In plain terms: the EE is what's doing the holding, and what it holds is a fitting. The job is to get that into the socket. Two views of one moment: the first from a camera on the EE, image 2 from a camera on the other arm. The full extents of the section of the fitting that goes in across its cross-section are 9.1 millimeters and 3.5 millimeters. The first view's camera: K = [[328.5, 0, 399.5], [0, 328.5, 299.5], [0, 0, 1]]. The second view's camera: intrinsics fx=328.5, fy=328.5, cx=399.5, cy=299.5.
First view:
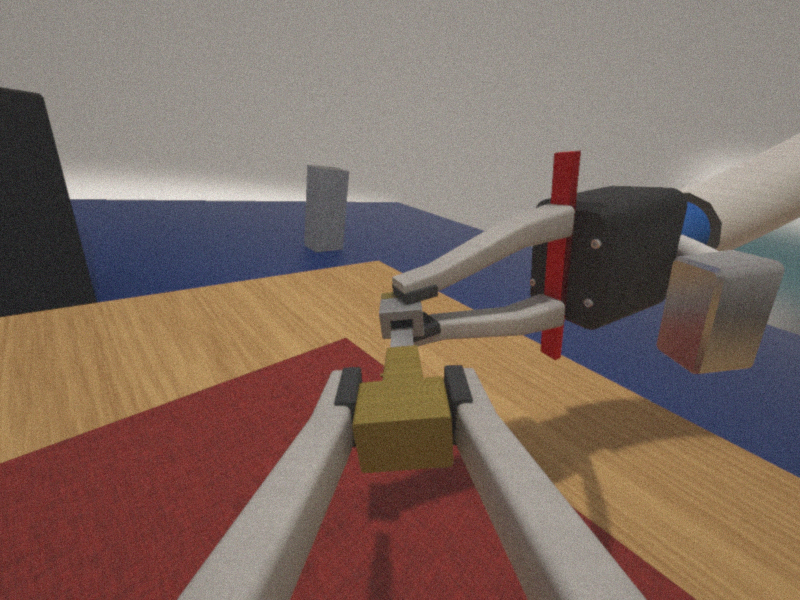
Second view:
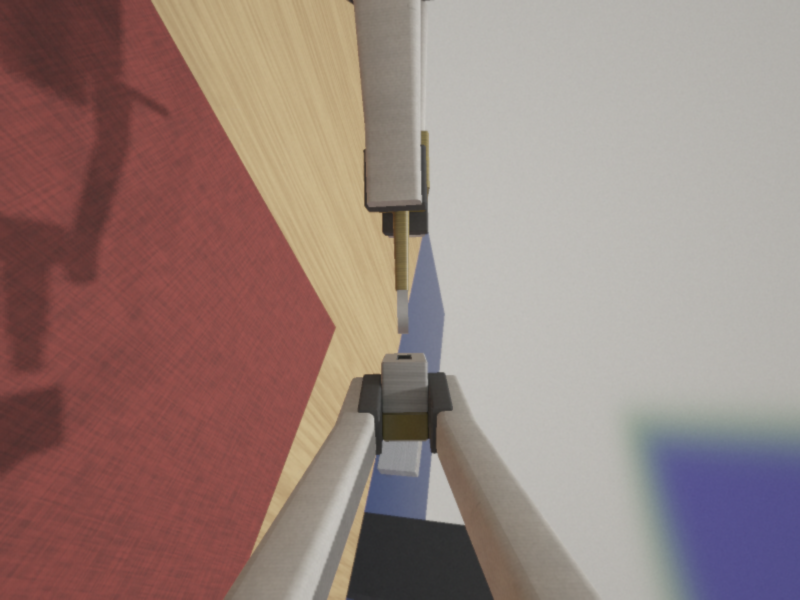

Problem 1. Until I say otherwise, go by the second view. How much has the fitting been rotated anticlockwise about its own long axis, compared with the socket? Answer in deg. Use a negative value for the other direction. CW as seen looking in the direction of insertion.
0
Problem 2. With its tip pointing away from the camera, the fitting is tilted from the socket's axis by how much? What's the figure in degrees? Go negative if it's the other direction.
0
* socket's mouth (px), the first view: [401, 324]
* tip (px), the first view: [402, 333]
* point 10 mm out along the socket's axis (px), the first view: [402, 335]
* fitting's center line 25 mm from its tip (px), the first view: [402, 367]
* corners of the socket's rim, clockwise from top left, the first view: [390, 321], [412, 319], [412, 327], [391, 329]
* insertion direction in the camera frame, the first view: [-0.01, -0.40, 0.92]
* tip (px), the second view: [403, 332]
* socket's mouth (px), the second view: [404, 357]
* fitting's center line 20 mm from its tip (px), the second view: [402, 272]
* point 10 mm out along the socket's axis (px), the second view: [403, 326]
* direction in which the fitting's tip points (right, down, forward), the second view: [0.02, 1.00, -0.02]
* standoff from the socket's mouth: 8.0 mm
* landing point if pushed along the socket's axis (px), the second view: [403, 357]
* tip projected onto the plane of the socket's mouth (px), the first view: [401, 325]
